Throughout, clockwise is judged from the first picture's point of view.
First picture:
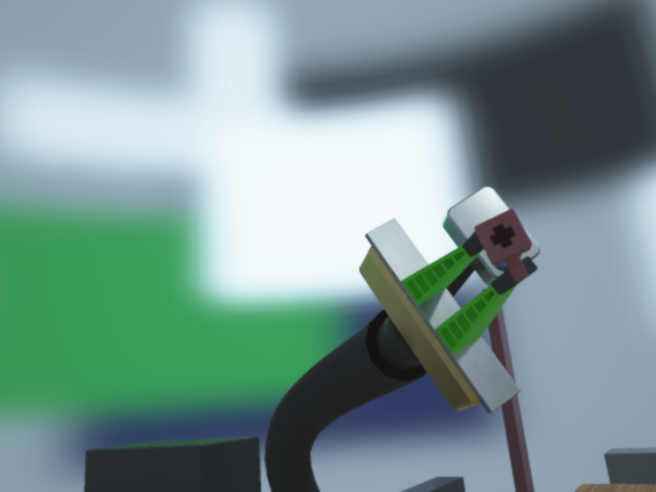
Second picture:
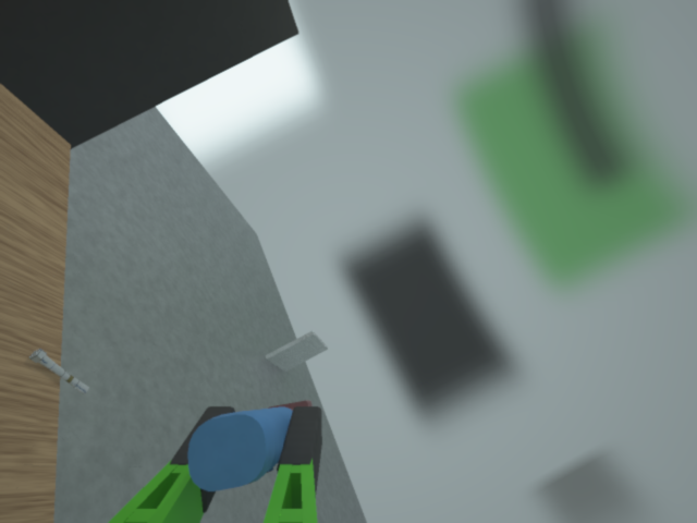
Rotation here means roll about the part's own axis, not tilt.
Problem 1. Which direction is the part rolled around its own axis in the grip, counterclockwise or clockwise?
clockwise
